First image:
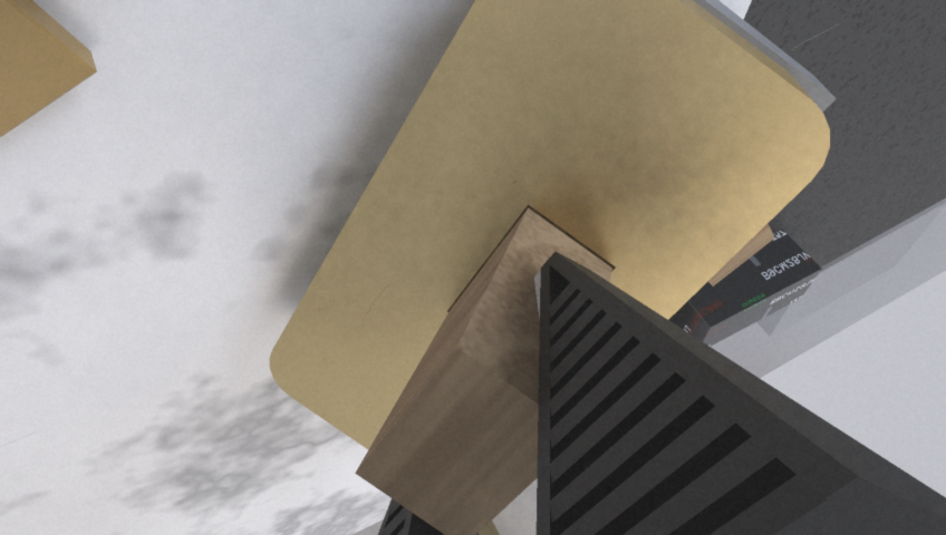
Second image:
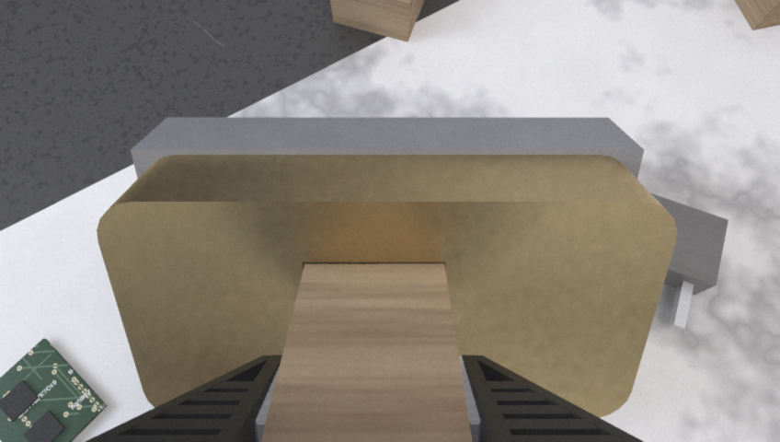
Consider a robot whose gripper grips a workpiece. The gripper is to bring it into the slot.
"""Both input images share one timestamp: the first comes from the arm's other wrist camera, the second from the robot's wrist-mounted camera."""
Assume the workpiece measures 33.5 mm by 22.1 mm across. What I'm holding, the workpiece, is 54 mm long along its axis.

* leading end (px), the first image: (526, 291)
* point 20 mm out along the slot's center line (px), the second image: (372, 356)
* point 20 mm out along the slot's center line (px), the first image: (507, 337)
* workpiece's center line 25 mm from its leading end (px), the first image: (501, 352)
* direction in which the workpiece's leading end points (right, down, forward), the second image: [0.00, -0.48, 0.88]
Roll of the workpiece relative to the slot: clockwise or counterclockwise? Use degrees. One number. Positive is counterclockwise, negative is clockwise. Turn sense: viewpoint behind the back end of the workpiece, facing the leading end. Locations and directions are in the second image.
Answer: 0
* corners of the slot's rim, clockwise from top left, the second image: (302, 261), (445, 261), (441, 336), (309, 336)
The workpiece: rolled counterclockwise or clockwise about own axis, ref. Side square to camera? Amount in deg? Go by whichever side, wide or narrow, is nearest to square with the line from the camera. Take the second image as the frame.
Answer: 3° counterclockwise
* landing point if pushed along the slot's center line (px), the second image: (375, 300)
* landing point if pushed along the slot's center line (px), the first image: (526, 290)
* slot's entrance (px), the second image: (374, 300)
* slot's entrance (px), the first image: (526, 290)
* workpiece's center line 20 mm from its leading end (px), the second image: (373, 357)
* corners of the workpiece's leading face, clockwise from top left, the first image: (528, 208), (612, 268), (524, 364), (448, 311)
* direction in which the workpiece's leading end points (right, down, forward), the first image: [0.26, -0.44, 0.86]
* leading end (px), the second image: (375, 300)
